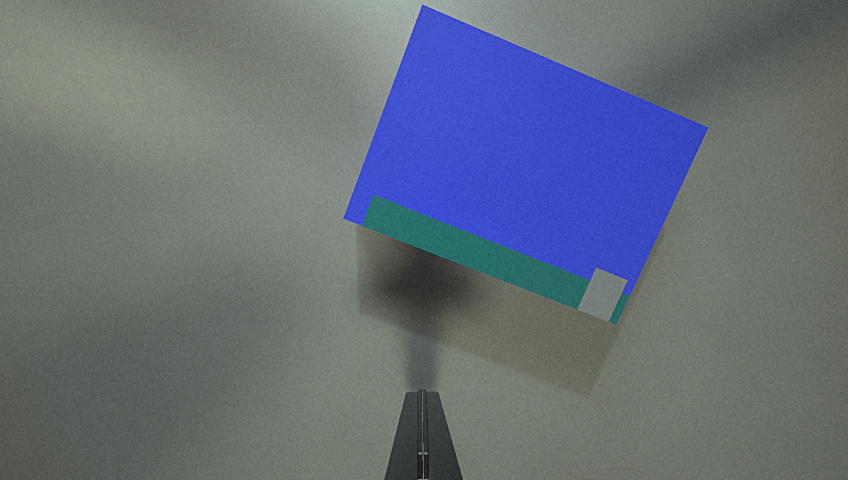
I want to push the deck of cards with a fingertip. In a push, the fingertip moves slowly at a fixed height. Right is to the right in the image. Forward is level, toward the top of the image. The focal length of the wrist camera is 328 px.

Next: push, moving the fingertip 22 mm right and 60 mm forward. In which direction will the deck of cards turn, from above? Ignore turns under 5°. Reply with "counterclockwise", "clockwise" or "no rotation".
no rotation
